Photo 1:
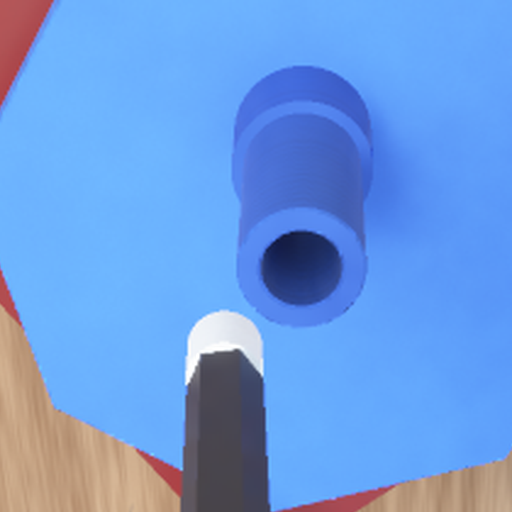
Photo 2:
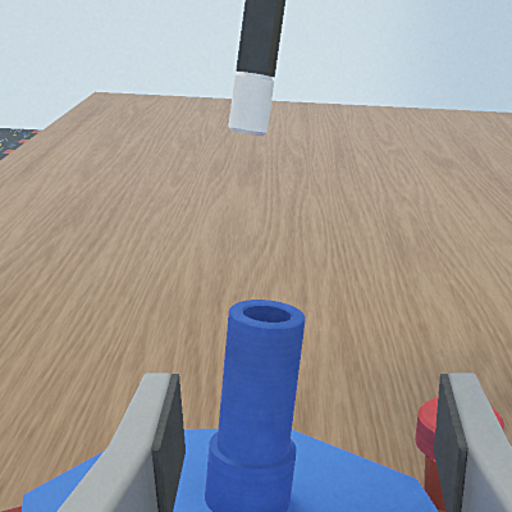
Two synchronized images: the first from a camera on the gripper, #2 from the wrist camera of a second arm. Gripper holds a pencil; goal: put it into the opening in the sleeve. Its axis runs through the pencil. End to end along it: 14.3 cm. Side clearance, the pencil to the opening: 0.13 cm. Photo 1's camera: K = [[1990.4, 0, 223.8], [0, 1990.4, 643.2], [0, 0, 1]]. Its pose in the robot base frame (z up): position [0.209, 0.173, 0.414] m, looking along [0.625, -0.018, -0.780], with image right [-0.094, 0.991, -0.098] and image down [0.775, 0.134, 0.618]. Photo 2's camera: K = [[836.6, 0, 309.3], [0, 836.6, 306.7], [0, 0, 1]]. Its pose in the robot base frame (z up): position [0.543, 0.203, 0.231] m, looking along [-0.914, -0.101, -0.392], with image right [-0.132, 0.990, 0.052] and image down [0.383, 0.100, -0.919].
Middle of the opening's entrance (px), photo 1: [301, 270]
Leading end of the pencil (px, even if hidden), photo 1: [224, 344]
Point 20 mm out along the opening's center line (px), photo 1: [300, 330]
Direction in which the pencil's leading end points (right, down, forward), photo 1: [0.00, -0.47, 0.89]
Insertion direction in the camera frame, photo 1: [0.04, -0.58, 0.81]
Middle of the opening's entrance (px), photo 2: [267, 312]
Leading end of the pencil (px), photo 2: [247, 133]
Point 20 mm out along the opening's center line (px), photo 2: [275, 237]
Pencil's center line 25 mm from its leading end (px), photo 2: [261, 28]
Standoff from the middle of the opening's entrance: 43 mm
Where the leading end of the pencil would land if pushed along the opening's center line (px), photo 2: [232, 296]
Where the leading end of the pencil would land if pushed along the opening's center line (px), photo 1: [234, 211]
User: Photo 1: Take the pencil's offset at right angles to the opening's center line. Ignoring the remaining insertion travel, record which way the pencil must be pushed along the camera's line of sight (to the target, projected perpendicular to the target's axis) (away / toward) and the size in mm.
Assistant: Away, 9 mm
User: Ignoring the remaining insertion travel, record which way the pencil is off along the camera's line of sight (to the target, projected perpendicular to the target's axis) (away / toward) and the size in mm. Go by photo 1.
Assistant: Toward, 9 mm
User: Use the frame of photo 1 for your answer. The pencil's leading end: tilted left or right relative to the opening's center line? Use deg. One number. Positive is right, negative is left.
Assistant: -2
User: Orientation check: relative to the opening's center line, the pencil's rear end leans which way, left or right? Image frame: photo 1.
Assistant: Right
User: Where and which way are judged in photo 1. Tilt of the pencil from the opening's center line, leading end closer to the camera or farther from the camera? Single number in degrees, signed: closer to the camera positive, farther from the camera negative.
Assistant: -8
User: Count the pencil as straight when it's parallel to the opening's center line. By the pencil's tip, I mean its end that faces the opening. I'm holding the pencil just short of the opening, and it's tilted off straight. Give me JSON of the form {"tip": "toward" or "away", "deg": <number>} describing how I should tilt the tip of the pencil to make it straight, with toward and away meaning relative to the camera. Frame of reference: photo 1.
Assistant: {"tip": "toward", "deg": 8}
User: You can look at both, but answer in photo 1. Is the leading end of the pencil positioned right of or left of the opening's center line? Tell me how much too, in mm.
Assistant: Left, 10 mm
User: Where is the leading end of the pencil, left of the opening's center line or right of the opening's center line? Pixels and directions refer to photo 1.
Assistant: Left
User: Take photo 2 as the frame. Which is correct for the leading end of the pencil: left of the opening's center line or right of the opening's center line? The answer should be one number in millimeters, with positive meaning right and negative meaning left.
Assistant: -9
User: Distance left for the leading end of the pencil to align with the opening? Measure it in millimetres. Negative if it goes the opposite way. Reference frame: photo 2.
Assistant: -9
